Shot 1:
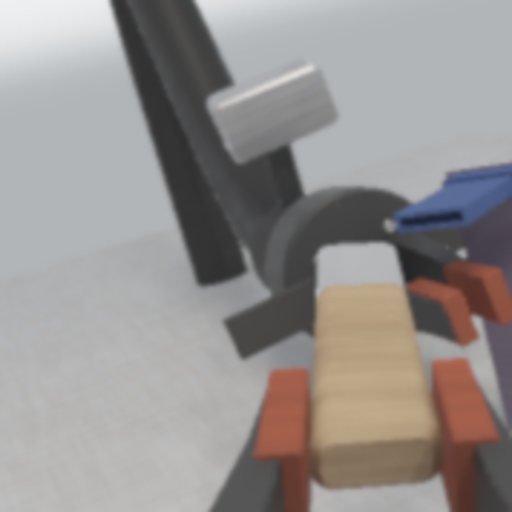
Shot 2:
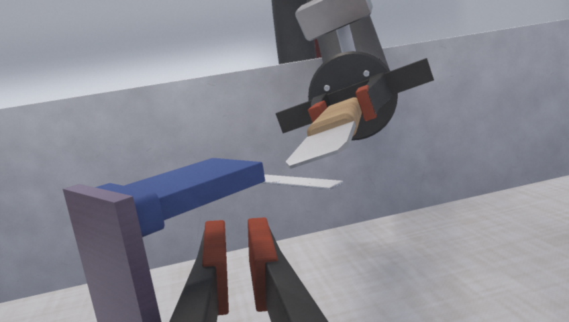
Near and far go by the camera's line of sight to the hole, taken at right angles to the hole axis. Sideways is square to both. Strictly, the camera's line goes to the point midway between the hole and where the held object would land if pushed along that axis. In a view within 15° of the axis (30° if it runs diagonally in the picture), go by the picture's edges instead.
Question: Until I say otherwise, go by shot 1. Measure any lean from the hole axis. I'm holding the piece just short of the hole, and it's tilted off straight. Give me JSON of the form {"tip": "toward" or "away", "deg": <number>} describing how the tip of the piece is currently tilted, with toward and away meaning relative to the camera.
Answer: {"tip": "away", "deg": 32.8}

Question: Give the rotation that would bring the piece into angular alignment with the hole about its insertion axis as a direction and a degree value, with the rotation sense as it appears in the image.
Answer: anticlockwise 12.9 deg

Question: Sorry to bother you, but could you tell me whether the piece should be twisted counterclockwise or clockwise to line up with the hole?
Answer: Counterclockwise

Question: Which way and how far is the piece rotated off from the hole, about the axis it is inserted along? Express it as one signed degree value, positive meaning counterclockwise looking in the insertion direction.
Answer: -12.9°

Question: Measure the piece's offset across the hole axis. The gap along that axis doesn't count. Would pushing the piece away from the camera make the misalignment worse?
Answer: Yes

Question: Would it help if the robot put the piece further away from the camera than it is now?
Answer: No

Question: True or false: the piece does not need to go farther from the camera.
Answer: True
